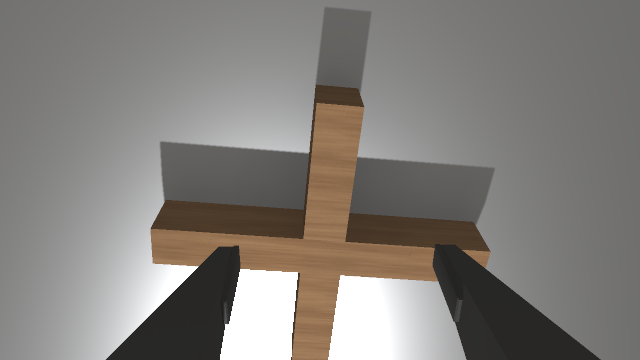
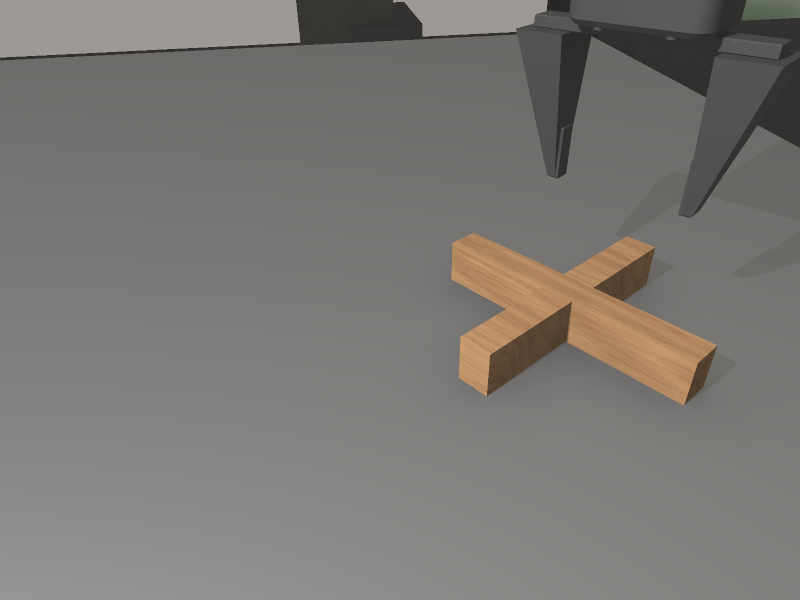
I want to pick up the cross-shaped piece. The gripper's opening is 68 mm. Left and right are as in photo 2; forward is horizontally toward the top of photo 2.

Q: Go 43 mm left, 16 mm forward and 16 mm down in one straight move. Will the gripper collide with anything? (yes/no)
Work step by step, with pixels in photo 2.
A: Path of the gripper's tip: [618, 193] to [528, 209]
Height above the table: 71 mm to 55 mm
Nothing is in the way.
Answer: no
